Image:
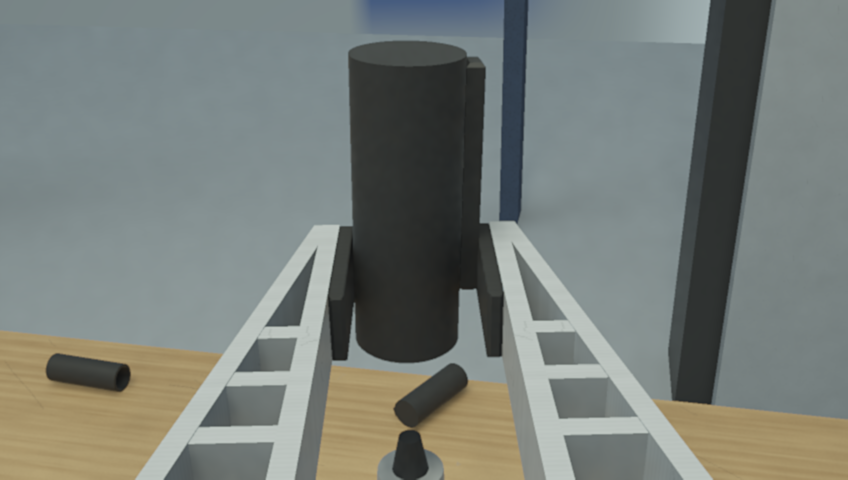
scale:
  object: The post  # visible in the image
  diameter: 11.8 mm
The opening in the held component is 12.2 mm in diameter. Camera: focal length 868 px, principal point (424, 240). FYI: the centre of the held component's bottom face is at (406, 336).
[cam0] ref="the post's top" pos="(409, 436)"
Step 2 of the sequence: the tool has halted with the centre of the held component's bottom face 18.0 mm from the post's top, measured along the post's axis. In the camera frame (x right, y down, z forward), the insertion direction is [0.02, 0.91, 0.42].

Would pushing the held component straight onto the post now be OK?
Yes. It's lined up and straight, so push it straight on.
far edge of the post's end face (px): (409, 429)
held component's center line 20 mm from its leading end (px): (407, 211)
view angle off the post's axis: 52°
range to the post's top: 13.9 cm
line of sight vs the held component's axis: 59°
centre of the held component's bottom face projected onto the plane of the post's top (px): (409, 435)
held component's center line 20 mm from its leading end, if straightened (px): (403, 212)
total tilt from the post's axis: 1°
